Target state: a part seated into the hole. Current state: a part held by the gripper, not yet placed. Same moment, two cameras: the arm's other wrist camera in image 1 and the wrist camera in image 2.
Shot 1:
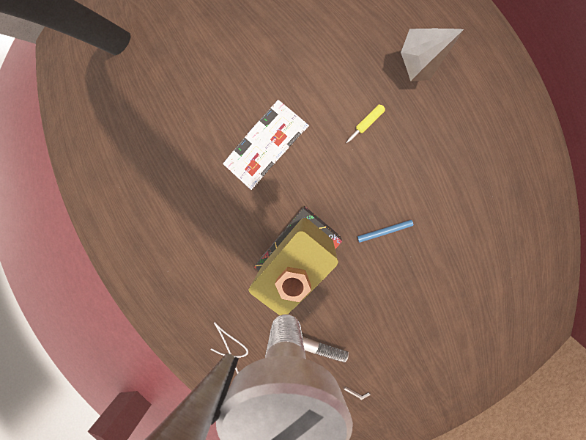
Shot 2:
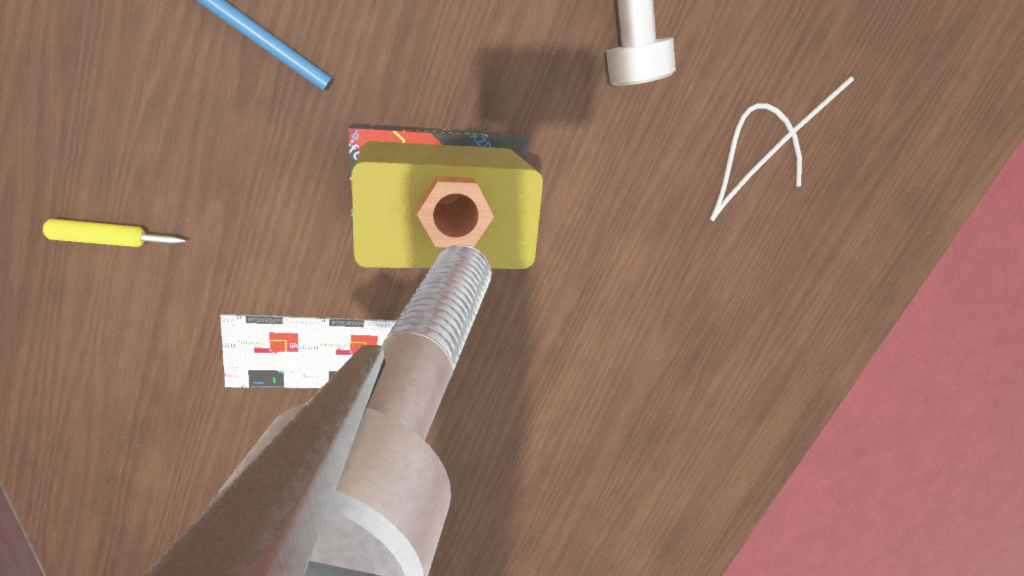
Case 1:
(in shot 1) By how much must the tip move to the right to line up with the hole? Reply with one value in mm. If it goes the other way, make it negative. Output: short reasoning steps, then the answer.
Tip at (286, 326), hole at (292, 287)
Gap along the axis ≈ 66.7 mm
Pushed straight in, it lands at (294, 284)
Its miss has a component of 1.5 px to the right
Scale that way ≈ 1.06 px/mm
Offset = 1.5 / 1.06 = 1.4 mm
Answer: -1.4

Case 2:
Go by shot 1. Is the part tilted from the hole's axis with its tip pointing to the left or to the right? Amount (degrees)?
3 deg left

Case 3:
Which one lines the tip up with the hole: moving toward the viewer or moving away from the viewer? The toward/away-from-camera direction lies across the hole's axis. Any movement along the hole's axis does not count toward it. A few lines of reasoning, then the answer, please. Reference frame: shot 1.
Shot 1: tip at (286, 326), hole at (292, 287)
Shot 2: tip at (463, 269), hole at (456, 215)
Let g be the gap along the axis, d the offset away from shot 1's camera, and s the offset to the right in shot 1
s ≈ 1.4 mm
In shot 1 it looks 28.5 mm out along the axis: 0.47 g + 0.88 d - 0.01 s = 28.5
In shot 2 it looks -3.7 mm across the axis (right is positive): 0.99 d - 0.13 s = -3.7
Solving: g = 67.3 mm, d = -3.6 mm
Answer: Away

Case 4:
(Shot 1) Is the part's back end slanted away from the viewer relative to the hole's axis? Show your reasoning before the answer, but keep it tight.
If it were straight, the part would be seen about 38° from end-on
It's seen about 18° from end-on
Its back end leans 38 - 18 = 20° toward the viewer, so its tip points away from the viewer
Answer: No
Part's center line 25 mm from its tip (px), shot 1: (286, 339)
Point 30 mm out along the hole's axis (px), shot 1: (289, 303)
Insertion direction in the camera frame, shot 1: [0.11, -0.19, 0.98]
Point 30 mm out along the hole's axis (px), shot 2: (463, 235)
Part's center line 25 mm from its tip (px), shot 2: (444, 306)
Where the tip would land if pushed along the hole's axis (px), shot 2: (447, 216)
